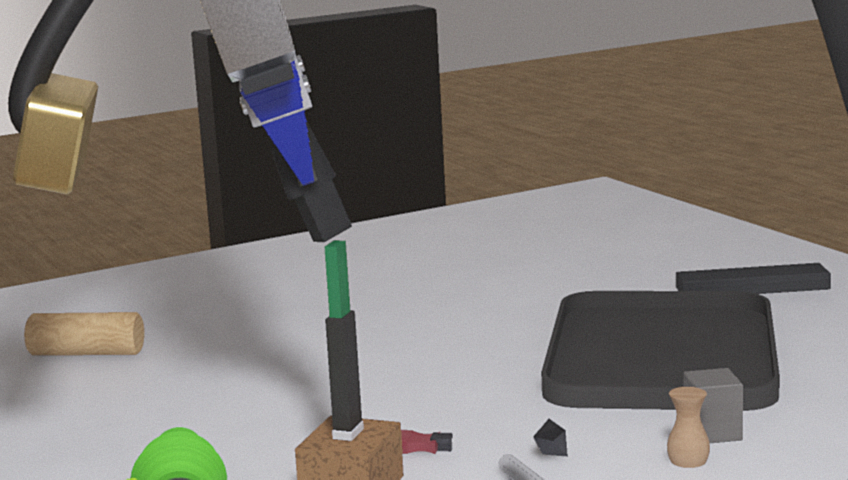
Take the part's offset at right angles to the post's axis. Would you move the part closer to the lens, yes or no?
Yes

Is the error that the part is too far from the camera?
Yes

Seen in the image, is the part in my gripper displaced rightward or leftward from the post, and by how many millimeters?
Leftward, 0.7 mm

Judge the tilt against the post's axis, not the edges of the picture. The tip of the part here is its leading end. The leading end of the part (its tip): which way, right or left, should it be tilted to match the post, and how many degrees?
Left, 19.2°

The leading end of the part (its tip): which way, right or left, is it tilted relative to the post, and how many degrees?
Right, 19.2°
